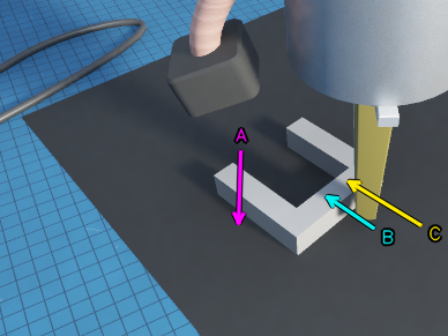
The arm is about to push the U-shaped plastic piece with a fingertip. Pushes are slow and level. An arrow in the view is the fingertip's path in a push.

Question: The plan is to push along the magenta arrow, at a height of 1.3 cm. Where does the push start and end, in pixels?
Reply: From [240, 151] to [238, 222]

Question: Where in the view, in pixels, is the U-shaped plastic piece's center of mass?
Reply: [308, 185]

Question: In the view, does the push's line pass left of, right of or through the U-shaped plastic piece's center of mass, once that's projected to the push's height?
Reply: Left of it

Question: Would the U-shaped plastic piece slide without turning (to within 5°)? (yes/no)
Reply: no
